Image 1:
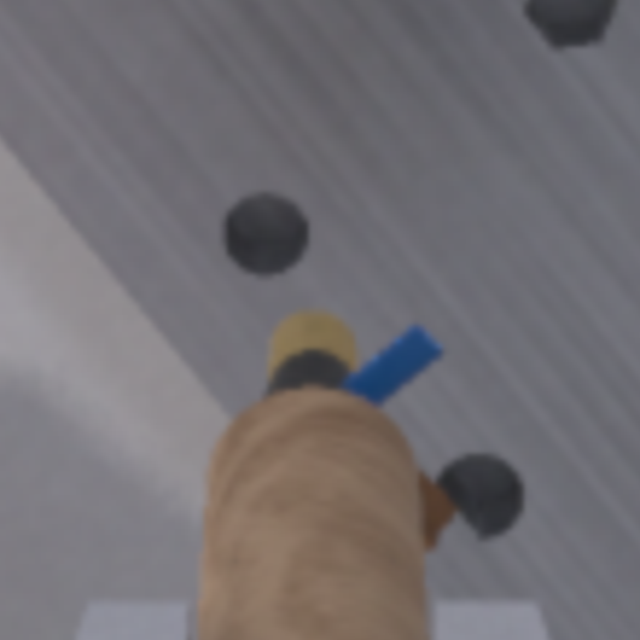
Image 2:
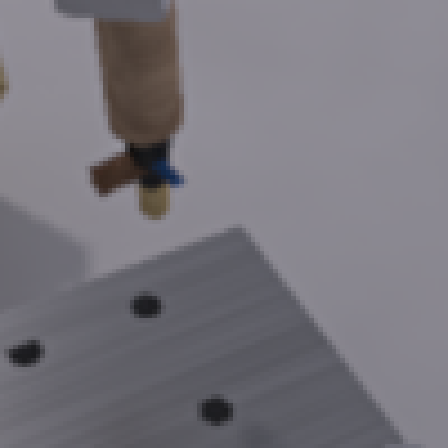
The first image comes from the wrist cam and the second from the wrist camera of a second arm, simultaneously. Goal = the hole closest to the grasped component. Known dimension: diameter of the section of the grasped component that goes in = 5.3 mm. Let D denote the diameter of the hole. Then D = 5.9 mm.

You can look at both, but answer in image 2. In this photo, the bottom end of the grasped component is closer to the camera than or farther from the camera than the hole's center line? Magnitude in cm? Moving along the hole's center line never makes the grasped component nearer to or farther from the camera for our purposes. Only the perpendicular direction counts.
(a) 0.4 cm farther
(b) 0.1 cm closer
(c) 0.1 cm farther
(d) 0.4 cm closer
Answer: d
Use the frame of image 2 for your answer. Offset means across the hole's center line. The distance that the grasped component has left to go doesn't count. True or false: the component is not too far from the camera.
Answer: True
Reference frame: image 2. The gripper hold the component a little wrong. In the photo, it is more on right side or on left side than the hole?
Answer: Right side
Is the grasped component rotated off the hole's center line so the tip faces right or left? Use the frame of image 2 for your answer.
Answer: right
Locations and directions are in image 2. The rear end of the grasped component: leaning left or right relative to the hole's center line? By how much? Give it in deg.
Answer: left, 6°
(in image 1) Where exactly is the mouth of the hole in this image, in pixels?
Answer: [265, 234]
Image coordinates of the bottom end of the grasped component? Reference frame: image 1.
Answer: [313, 339]
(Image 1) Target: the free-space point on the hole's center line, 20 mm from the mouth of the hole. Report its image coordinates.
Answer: [257, 321]
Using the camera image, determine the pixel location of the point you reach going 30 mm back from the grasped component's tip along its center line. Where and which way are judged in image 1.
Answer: [312, 560]
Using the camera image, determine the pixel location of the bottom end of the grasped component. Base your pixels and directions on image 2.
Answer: [155, 211]
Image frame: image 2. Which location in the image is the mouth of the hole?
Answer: [146, 306]
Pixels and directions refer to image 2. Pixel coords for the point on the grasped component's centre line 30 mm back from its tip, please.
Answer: [140, 72]
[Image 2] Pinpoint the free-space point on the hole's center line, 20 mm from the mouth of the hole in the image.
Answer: [148, 231]
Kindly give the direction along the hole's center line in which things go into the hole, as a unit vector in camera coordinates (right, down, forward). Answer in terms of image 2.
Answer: [-0.04, 0.67, 0.75]
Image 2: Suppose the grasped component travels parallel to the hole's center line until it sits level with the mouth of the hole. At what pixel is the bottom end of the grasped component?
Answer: [151, 322]
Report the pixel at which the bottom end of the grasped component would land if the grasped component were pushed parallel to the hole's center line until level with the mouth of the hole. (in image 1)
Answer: [318, 211]
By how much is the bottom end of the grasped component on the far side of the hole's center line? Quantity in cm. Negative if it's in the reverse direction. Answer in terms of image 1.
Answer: -0.2
